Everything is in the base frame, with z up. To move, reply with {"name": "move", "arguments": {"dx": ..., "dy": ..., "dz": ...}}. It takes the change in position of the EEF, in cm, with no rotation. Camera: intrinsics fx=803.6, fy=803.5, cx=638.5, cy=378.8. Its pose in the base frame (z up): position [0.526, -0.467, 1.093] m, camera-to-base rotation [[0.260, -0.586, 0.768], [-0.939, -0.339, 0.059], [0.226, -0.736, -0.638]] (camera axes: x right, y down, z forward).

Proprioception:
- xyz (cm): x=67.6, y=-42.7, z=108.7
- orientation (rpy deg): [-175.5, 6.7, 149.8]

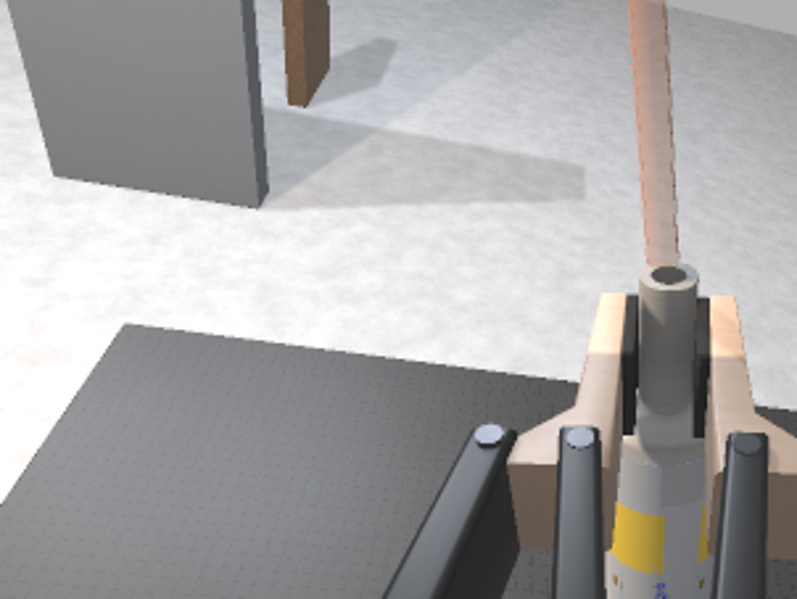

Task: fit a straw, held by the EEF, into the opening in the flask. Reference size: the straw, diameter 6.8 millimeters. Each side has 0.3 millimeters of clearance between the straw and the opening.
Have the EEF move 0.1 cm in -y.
{"name": "move", "arguments": {"dx": 0.0, "dy": -0.1, "dz": 0.0}}

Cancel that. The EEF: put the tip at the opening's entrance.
{"name": "move", "arguments": {"dx": -0.1, "dy": -0.2, "dz": -0.2}}
